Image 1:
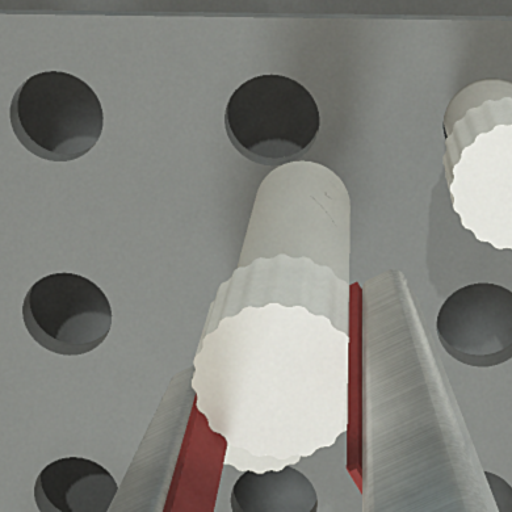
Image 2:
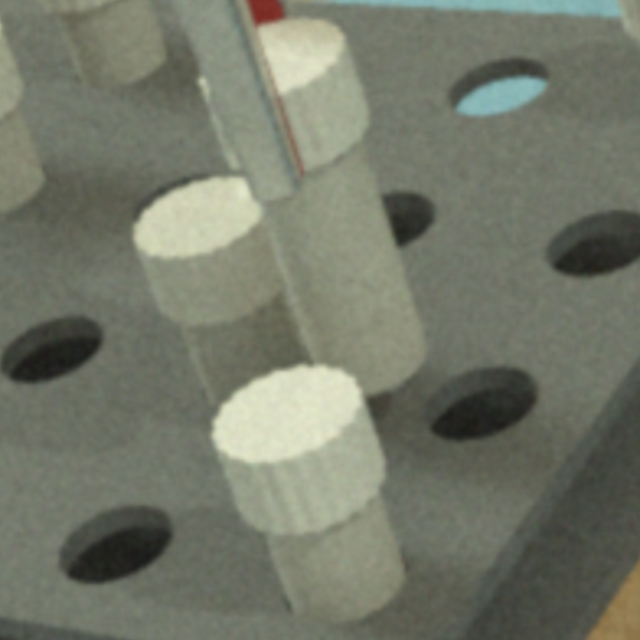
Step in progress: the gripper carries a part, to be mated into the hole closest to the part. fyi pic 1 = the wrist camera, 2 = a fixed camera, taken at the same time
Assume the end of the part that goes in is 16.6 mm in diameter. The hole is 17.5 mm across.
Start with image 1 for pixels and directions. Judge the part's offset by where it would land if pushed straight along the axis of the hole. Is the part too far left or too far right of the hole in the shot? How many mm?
Right, 8.4 mm
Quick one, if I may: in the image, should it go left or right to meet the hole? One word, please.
left
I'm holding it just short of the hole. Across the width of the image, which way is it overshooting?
To the right.
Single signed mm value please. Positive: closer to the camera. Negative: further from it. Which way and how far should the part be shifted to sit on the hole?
10.3
